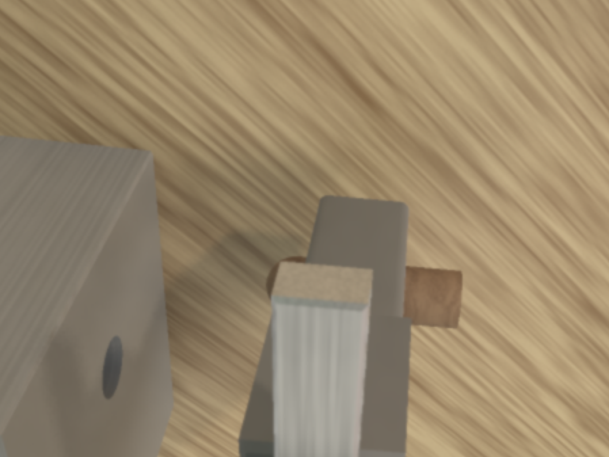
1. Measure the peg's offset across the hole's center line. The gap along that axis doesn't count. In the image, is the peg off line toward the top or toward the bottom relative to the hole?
Toward the top
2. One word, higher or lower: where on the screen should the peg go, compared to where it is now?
lower
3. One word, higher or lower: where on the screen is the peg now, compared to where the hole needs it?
higher
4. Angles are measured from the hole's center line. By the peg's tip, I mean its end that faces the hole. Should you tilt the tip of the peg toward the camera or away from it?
toward
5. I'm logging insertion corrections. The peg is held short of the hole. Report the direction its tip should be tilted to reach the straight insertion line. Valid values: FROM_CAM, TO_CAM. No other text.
TO_CAM
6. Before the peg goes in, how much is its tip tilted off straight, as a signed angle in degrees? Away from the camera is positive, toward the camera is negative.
+3°
